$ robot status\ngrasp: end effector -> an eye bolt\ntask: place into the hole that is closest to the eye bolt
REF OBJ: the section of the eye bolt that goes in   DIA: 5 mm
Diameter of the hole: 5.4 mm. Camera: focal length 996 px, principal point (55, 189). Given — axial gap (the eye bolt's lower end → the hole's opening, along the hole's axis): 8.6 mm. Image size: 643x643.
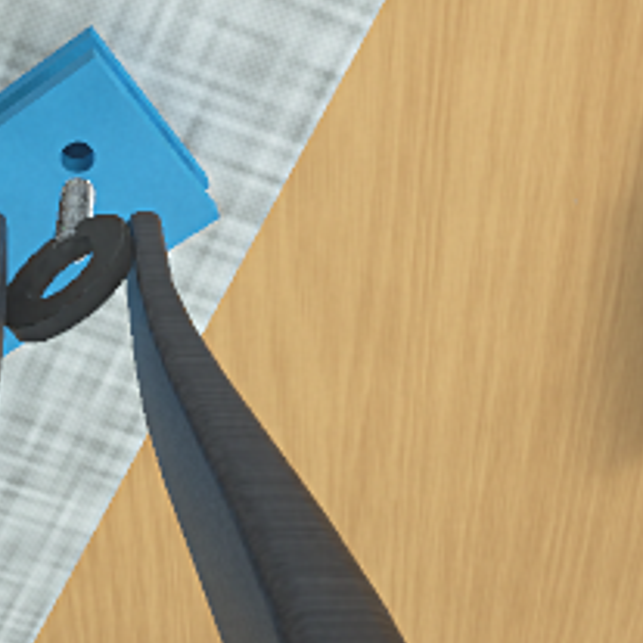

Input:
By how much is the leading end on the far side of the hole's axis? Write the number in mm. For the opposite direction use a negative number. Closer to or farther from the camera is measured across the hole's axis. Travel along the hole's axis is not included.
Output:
+1.6
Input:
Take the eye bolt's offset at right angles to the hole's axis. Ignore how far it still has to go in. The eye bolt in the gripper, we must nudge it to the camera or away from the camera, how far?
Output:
To the camera, 1.6 mm.
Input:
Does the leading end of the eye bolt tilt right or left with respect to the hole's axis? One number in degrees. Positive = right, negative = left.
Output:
+4.9
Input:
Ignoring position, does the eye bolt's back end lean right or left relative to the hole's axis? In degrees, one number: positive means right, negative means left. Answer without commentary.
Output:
-4.9
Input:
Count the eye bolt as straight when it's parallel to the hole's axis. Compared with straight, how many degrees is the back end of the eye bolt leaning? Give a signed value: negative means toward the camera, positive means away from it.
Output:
+1.7°
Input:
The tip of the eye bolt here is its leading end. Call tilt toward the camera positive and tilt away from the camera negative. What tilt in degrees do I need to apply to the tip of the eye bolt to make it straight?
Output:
-1.7°
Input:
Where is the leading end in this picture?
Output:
(78, 191)
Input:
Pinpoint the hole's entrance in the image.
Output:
(77, 157)
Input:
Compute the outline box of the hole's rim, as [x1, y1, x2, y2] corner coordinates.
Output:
[60, 141, 95, 173]
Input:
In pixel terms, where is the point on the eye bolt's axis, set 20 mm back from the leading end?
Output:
(68, 264)
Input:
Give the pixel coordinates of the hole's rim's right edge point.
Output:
(95, 156)
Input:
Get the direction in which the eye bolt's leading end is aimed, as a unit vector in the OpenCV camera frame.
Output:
[0.08, -0.47, 0.88]
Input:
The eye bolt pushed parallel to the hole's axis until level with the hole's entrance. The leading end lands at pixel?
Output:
(77, 166)
